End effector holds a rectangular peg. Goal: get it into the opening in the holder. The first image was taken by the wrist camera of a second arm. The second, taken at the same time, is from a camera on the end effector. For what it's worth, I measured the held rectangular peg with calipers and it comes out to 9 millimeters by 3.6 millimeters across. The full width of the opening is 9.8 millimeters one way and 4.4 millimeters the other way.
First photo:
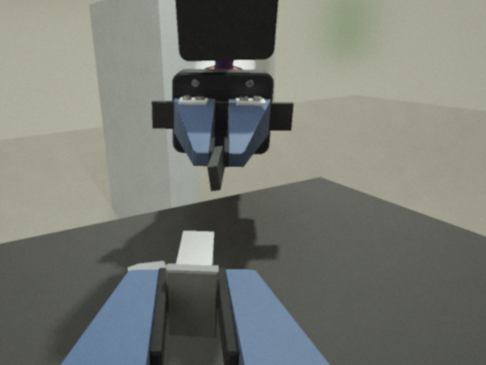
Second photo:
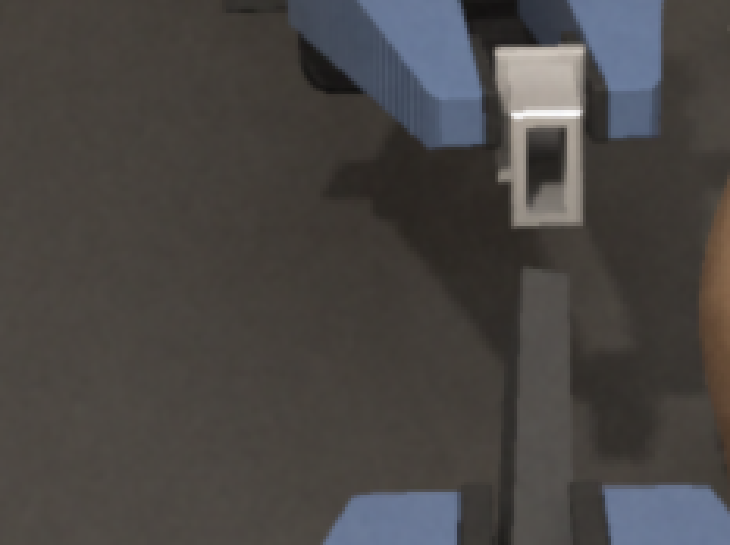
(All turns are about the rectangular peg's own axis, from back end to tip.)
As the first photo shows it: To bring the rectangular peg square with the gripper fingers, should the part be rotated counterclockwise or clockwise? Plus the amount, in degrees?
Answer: 10 degrees clockwise

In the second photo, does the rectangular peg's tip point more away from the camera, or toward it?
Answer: away

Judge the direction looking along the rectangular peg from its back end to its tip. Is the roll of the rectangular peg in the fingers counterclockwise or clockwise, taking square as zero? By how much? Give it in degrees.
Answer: 10 degrees clockwise

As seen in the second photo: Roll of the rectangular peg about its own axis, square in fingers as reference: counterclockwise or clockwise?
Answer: clockwise

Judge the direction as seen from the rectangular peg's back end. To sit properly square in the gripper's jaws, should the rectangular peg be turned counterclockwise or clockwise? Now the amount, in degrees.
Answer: 10 degrees counterclockwise
